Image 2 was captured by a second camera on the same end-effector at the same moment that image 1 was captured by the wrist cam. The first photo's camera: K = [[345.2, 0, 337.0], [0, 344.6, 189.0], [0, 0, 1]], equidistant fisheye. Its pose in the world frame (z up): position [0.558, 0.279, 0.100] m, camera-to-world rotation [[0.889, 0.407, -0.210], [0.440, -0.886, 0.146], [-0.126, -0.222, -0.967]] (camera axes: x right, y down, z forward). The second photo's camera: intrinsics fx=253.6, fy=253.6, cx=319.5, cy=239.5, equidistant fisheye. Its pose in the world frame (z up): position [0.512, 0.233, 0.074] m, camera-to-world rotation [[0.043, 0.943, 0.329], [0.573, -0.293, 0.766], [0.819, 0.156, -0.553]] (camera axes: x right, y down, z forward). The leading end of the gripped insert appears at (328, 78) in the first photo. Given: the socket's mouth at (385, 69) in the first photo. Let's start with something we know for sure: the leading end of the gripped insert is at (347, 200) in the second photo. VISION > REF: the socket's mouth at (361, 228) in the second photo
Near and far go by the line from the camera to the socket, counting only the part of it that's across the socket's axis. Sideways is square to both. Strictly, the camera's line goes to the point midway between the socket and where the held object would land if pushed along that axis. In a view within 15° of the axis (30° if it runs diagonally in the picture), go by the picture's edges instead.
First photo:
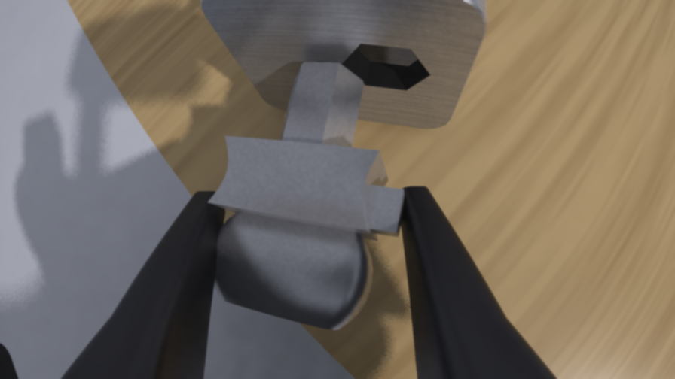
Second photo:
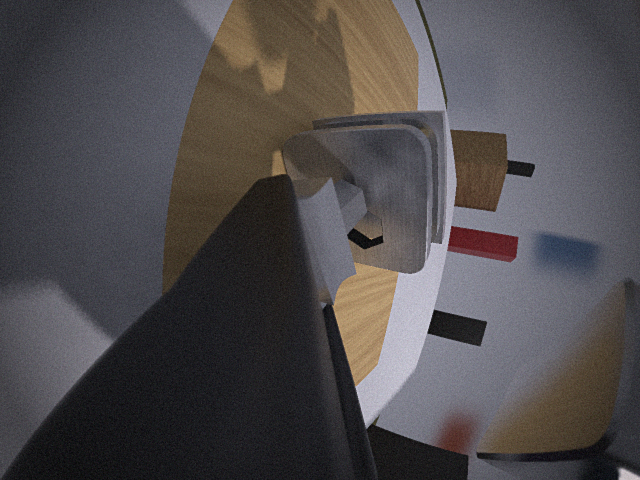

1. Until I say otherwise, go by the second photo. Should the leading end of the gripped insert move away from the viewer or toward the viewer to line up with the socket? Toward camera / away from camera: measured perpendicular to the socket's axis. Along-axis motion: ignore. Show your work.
The second photo: tip at (347, 200), socket at (361, 228)
The first photo: tip at (328, 78), socket at (385, 69)
Let g be the gap along the axis, d the offset away from the second photo's camera, and s the offset to the right in the second photo
s ≈ -11.0 mm
In the second photo it looks -4.6 mm out along the axis: 0.66 g + 0.75 d + 0.06 s = -4.6
In the first photo it looks -12.7 mm across the axis (right is positive): 0.77 d + 0.64 s = -12.7
Solving: g = 2.4 mm, d = -7.4 mm
Answer: Away

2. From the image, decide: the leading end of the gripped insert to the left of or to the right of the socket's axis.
Left

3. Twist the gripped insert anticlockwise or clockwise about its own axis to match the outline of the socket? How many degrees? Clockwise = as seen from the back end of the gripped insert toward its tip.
Clockwise, 5°

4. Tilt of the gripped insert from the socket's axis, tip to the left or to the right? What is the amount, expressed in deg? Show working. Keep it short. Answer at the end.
Tip at (347, 200)
20 mm back along its center line: (317, 228)
If it were straight, that would be at (317, 228)
The difference has a component of 0.0 px to the left
At about 3.26 px/mm, that's 0.0 / 3.26 = 0.0 mm
Its back end leans asin(0.0 / 20) = 0° that way
Answer: 0°
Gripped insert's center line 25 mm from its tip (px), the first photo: (306, 180)
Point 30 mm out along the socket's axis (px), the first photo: (364, 198)
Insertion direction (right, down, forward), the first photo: [0.18, -0.96, 0.20]
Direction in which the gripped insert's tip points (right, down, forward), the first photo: [0.18, -0.96, 0.20]
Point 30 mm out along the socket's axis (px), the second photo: (319, 277)
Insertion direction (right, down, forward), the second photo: [0.54, -0.54, 0.65]
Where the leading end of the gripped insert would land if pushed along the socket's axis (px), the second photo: (350, 197)
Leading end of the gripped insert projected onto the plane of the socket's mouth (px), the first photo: (331, 69)

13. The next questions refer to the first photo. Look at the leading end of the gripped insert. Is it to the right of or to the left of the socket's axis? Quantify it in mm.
Left, 12.3 mm

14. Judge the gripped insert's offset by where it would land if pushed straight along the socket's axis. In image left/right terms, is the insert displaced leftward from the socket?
Yes
